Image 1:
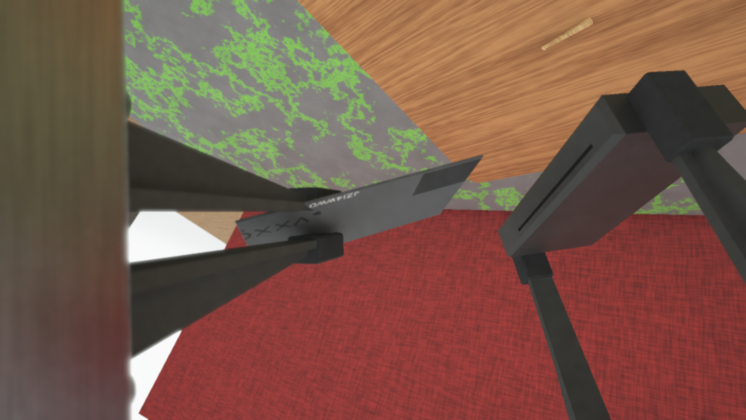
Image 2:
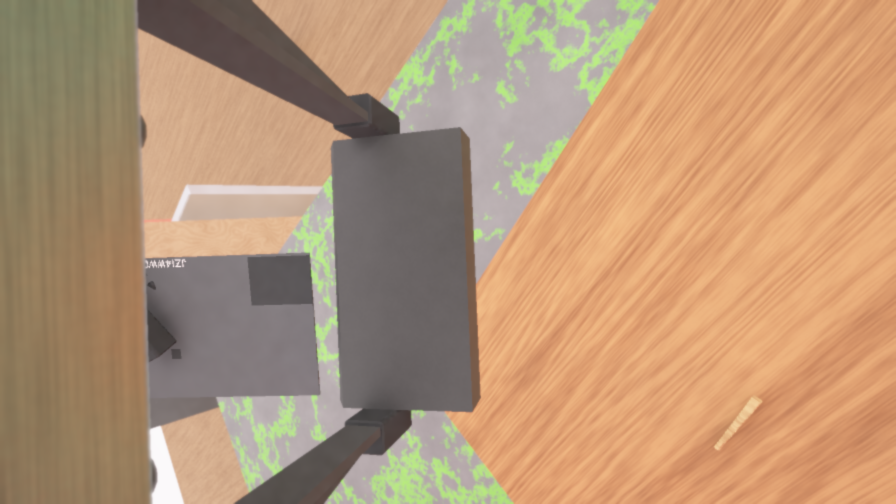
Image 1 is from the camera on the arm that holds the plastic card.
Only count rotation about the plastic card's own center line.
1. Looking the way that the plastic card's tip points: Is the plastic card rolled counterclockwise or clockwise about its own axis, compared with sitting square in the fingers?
Counterclockwise
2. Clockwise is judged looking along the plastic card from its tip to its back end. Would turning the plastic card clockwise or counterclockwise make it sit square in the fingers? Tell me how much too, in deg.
22° counterclockwise
